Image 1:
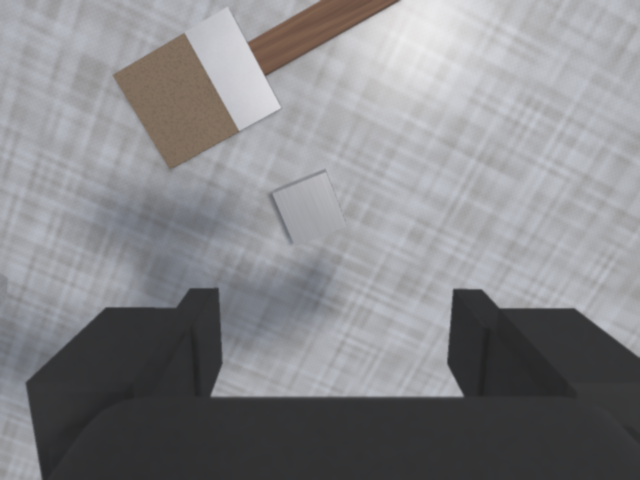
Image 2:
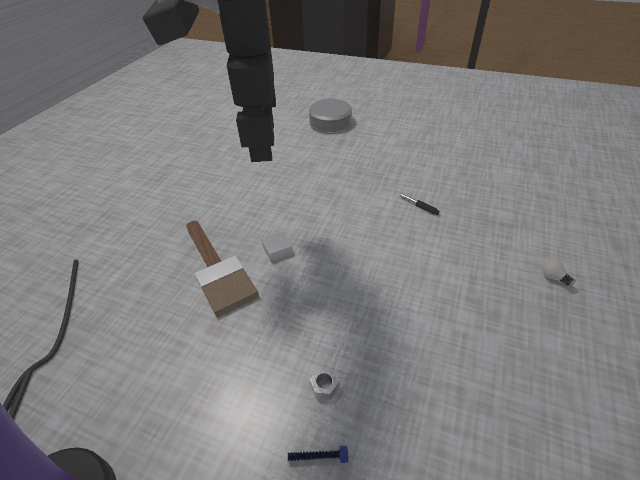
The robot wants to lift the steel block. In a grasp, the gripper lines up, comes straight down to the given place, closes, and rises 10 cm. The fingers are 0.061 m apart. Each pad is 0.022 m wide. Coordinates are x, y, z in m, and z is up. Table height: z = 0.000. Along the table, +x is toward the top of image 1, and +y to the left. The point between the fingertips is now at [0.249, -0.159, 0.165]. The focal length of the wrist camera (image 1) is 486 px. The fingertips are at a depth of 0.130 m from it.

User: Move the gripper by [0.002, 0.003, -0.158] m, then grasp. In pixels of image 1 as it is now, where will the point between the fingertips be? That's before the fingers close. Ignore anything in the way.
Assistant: [318, 206]

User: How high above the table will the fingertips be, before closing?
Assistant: 0.007 m

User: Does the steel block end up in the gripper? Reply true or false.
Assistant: true
